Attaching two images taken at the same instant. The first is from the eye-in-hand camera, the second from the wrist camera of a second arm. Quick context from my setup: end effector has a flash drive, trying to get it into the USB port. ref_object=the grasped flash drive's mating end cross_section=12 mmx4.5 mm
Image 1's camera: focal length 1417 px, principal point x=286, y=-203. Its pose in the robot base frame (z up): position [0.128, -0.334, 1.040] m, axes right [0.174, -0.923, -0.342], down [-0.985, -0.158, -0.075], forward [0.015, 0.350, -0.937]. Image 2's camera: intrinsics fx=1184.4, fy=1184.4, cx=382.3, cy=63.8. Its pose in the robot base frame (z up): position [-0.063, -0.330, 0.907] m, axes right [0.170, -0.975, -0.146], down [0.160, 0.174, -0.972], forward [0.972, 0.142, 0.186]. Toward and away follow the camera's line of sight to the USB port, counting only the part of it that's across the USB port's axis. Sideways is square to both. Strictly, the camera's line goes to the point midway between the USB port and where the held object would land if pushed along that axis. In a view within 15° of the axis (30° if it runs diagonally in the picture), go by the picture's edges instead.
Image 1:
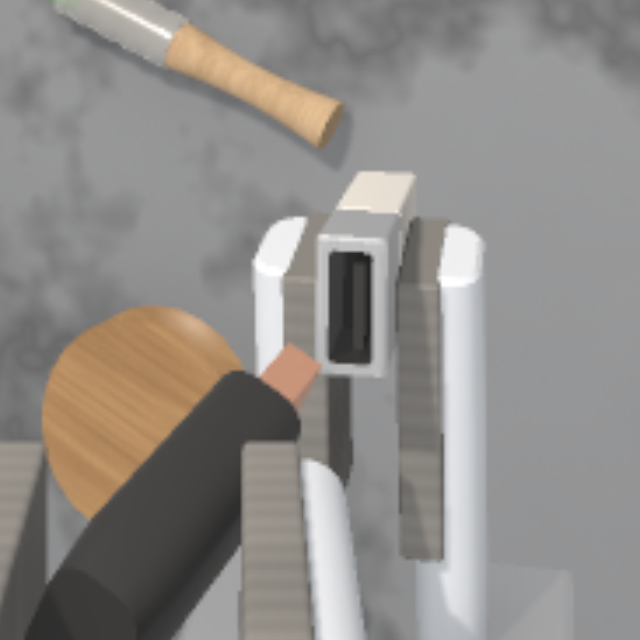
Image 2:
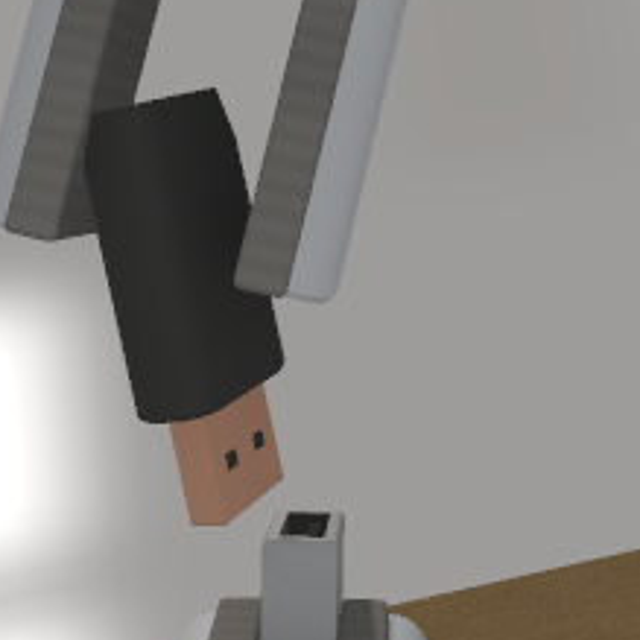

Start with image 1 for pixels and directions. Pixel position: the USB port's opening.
x=350, y=307
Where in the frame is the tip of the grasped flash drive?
x=285, y=394
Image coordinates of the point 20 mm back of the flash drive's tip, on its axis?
x=203, y=494
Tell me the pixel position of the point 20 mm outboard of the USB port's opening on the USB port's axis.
x=321, y=369
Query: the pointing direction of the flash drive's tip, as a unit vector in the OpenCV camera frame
[0.41, -0.11, 0.91]
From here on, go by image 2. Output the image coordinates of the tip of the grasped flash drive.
x=239, y=502
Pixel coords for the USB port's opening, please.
x=305, y=524
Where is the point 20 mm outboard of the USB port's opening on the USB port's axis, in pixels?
x=310, y=344
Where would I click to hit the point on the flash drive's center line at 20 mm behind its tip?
x=199, y=320
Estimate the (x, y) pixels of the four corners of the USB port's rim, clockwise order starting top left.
x=288, y=512, x=330, y=513, x=324, y=537, x=277, y=536
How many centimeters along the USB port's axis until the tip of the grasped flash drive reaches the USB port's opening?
0.4 cm
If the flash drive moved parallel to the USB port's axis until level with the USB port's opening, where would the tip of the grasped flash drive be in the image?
x=238, y=541
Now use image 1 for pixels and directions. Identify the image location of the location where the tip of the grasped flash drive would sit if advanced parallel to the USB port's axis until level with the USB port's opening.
x=292, y=381
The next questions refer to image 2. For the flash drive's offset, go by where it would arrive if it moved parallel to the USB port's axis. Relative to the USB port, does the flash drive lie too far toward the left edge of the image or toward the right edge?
It lies too far toward the left edge.
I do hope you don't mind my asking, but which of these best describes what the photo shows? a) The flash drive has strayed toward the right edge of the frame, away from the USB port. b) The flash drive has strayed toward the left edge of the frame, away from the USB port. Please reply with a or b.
b
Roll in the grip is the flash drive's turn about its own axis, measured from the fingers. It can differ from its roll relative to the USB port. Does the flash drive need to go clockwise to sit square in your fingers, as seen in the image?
No
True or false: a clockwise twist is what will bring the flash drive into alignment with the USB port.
False
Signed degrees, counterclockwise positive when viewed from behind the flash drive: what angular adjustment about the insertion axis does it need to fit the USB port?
+27
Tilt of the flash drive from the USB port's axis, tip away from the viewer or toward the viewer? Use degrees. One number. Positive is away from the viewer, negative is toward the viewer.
8
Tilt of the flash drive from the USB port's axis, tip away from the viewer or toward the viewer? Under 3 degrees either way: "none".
Away
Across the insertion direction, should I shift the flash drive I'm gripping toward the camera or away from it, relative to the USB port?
I should shift it away from the camera.
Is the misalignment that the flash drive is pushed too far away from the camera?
No
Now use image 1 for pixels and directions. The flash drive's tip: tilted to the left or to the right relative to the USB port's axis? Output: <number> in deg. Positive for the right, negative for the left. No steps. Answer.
8
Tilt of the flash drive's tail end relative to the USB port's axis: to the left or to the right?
Left
